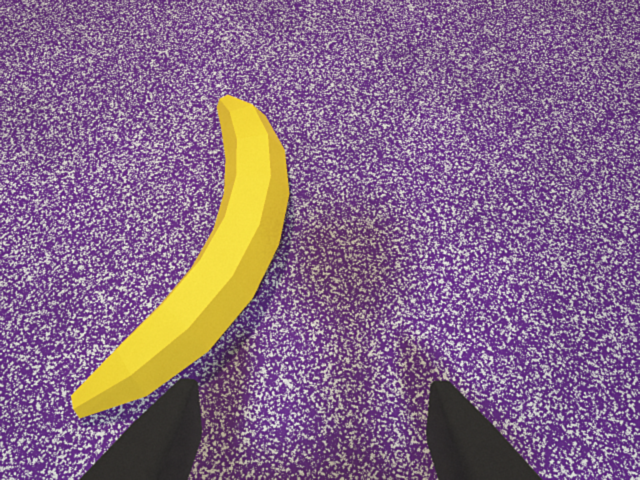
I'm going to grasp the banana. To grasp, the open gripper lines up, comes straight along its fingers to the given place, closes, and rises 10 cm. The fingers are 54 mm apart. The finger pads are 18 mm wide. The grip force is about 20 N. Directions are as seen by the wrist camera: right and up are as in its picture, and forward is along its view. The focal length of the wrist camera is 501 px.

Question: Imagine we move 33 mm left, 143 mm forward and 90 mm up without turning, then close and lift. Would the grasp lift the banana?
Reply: Yes.

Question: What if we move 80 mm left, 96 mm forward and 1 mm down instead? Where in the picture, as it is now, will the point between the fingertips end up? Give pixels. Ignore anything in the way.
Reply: [129, 336]

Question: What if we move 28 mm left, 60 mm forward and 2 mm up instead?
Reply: [236, 346]

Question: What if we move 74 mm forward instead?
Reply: [316, 343]

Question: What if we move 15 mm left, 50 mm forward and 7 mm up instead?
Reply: [270, 338]

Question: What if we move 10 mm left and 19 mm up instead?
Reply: [272, 326]

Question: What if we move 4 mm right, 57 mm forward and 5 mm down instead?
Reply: [328, 368]

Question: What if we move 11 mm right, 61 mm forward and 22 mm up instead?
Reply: [347, 289]
